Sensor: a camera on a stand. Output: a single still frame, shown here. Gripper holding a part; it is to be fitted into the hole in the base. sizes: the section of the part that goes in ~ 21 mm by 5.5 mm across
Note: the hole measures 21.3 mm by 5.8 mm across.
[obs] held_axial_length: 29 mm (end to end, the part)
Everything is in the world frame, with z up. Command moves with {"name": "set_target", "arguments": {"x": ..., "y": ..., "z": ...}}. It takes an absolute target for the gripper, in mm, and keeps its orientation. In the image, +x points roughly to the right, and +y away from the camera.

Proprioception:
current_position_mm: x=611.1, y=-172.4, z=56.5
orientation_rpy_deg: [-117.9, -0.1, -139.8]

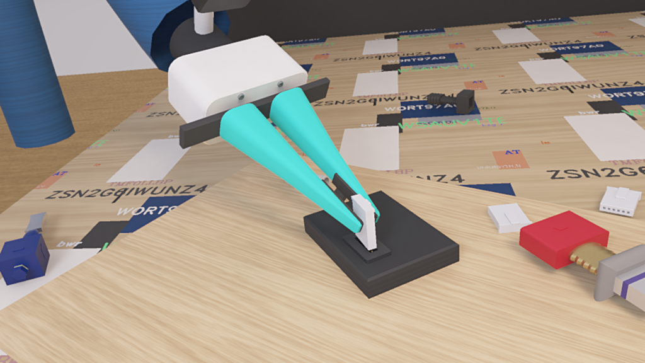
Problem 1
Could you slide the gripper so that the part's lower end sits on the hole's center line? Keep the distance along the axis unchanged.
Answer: {"name": "set_target", "arguments": {"x": 611.0, "y": -172.3, "z": 56.5}}
